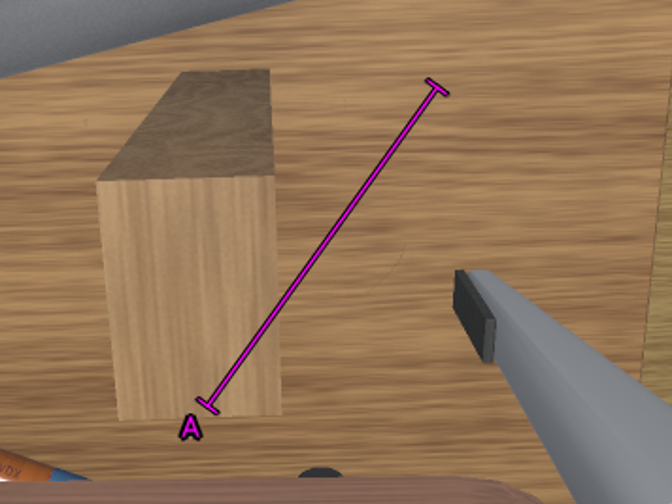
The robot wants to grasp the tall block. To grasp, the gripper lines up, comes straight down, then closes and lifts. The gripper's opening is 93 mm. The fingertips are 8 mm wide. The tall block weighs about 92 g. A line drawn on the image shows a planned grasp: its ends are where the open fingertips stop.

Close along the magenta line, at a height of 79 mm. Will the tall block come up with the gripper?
No
